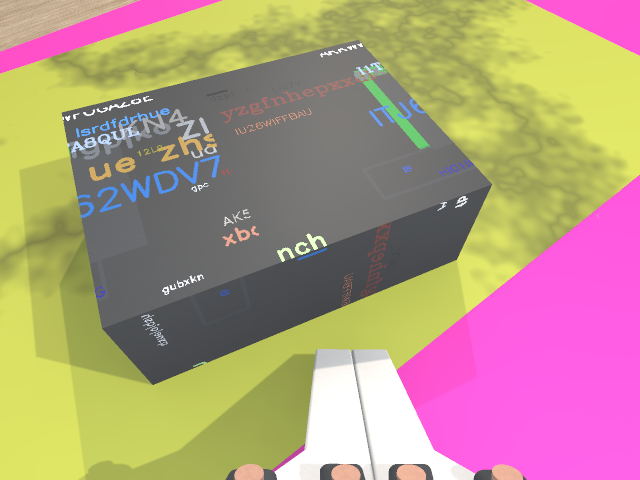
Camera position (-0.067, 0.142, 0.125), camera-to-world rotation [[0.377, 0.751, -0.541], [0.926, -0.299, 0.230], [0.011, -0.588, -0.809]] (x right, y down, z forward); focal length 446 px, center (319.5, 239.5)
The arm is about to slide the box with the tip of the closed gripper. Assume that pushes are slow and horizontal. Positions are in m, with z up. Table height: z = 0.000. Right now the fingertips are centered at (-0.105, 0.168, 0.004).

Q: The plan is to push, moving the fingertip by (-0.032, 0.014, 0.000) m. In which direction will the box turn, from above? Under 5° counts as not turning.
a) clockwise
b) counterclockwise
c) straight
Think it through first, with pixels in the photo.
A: The push goes from (351, 365) to (350, 260).
In the photo, it goes mostly up.
The center of mass is at (269, 189). Projected to the push's height, it's at (272, 217).
The push's line passes right of the center of mass.
Pushing up, right of the center of mass, turns it counterclockwise.
Answer: b
